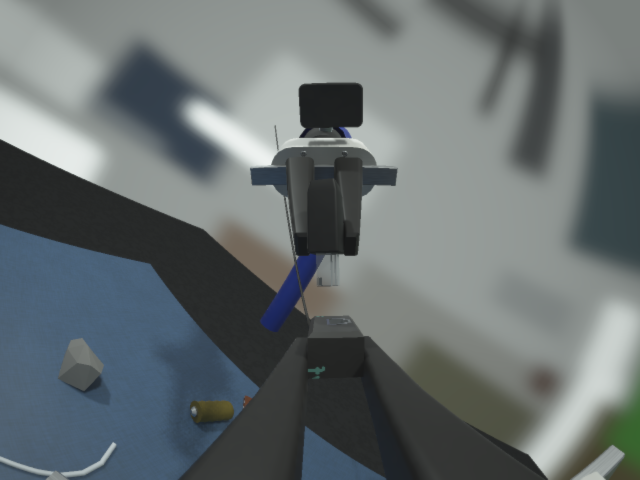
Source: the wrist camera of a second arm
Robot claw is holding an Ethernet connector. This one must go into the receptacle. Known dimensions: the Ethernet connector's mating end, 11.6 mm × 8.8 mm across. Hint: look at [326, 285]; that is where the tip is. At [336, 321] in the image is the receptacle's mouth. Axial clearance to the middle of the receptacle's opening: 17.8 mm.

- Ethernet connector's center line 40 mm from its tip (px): [325, 202]
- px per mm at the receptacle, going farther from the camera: 0.4
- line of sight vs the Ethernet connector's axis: 88°
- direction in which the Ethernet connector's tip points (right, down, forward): [0.01, 0.99, -0.14]
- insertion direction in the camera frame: [0.01, 0.99, -0.12]
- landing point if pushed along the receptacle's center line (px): [326, 323]

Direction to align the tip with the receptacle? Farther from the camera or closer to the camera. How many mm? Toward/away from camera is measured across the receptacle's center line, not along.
Can't tell exactly from this view: probably between 3 mm closer and 8 mm farther. I'd look again from closer, or from another side.

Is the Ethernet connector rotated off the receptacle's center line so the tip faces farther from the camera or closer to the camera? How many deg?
closer, 1°

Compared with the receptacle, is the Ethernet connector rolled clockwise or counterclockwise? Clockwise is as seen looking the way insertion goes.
clockwise
